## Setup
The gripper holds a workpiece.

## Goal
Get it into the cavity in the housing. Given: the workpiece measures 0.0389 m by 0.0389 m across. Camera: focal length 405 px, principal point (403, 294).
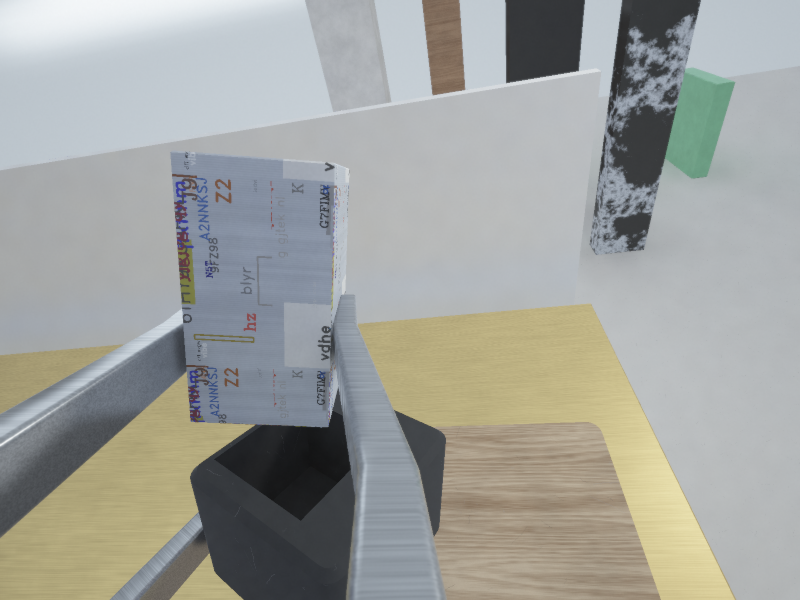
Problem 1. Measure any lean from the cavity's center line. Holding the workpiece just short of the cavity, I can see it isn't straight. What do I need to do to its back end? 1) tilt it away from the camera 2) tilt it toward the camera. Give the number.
2

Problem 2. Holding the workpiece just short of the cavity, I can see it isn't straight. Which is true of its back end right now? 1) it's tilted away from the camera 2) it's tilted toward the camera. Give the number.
1

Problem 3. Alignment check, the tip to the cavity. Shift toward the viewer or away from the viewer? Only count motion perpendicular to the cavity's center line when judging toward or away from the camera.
Toward

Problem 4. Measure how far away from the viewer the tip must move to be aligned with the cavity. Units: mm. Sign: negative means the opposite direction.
-4.9

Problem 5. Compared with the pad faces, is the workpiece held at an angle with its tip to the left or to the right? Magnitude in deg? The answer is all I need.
Left, 3 degrees

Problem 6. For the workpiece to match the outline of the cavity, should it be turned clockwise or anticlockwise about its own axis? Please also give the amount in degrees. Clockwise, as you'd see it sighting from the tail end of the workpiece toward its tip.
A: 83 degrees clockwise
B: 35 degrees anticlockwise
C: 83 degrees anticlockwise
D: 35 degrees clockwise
D

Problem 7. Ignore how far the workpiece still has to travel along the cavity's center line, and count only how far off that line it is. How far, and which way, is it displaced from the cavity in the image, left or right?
5.8 mm left

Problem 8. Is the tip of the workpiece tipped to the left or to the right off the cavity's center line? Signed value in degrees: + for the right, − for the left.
-6

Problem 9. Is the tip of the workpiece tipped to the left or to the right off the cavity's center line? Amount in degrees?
Left, 6 degrees

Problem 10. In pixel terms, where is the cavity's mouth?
(302, 447)

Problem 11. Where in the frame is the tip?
(277, 392)

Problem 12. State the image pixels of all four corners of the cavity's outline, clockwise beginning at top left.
(214, 459), (303, 396), (383, 435), (300, 520)

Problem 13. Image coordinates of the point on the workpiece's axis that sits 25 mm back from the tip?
(276, 321)

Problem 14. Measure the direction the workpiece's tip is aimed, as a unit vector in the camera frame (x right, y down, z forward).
[-0.07, 0.96, 0.26]

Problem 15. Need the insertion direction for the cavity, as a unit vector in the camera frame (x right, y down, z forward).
[-0.02, 0.92, 0.40]

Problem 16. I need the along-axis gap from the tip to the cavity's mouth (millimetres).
21.1 mm

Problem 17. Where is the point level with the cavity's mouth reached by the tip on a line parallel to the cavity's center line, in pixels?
(284, 441)

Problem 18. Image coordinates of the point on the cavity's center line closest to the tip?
(296, 397)

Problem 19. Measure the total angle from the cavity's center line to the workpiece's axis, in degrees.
9 degrees
